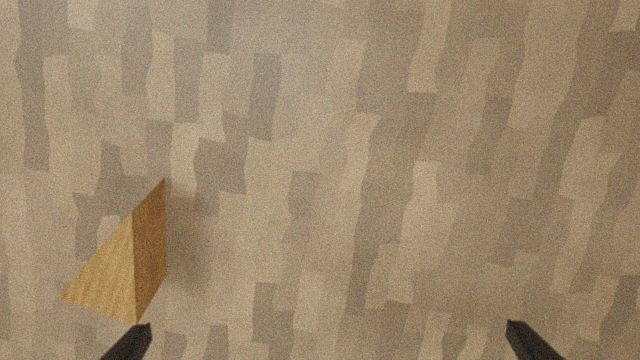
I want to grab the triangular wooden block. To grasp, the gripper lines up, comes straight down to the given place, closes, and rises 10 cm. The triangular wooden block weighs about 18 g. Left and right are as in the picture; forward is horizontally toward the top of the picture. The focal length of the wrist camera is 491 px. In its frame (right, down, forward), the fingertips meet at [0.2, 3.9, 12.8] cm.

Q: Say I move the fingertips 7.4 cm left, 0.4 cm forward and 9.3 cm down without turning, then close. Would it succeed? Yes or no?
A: Yes
